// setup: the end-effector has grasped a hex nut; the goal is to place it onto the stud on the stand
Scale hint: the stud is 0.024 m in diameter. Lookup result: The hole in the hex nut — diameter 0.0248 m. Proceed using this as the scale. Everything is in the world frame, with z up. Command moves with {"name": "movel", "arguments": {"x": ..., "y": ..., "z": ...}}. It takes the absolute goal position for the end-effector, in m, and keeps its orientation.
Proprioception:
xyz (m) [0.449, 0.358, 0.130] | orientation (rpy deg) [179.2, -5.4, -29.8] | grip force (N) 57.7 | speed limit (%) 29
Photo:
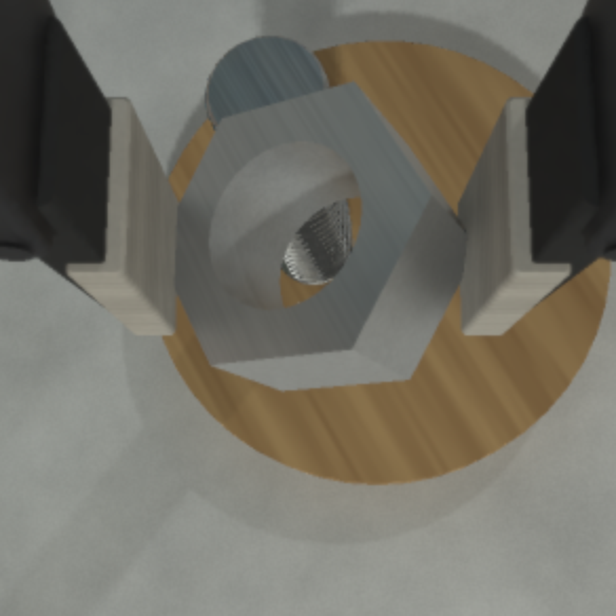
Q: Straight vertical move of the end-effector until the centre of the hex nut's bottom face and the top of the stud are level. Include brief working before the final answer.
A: Now at [0.449, 0.358, 0.130]
Move by [0.000, 0.000, -0.012]
x: 0.449 + 0.000 = 0.449
y: 0.358 + 0.000 = 0.358
z: 0.130 - 0.012 = 0.118
Final answer: {"name": "movel", "arguments": {"x": 0.449, "y": 0.358, "z": 0.118}}

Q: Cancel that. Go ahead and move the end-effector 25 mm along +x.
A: {"name": "movel", "arguments": {"x": 0.474, "y": 0.358, "z": 0.130}}
